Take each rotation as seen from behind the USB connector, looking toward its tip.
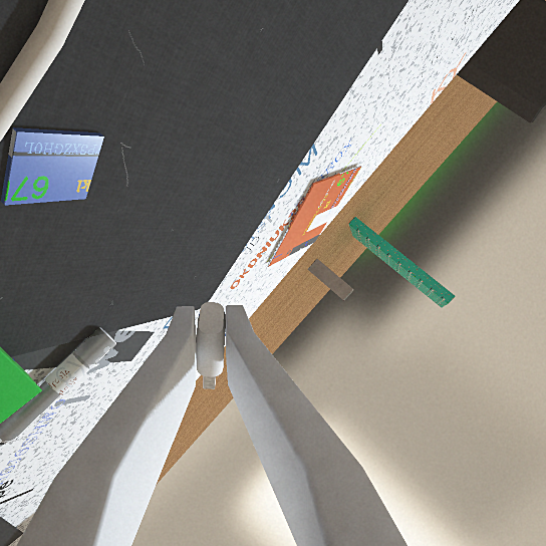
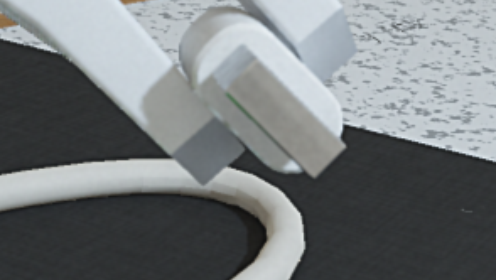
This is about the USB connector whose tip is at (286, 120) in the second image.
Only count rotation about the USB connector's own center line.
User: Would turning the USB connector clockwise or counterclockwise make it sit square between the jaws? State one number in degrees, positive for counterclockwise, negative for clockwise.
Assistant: +4.6

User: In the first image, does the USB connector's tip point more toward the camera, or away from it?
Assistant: Away
